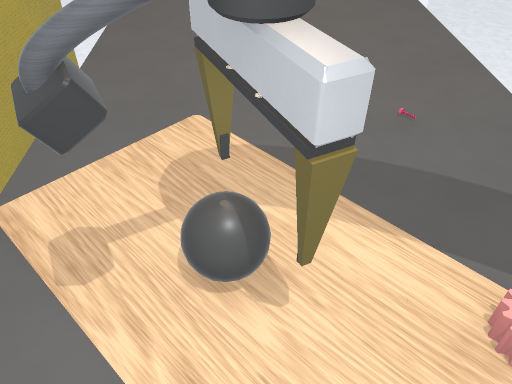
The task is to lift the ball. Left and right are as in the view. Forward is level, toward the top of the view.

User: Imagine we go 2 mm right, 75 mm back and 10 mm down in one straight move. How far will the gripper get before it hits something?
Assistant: About 31 mm
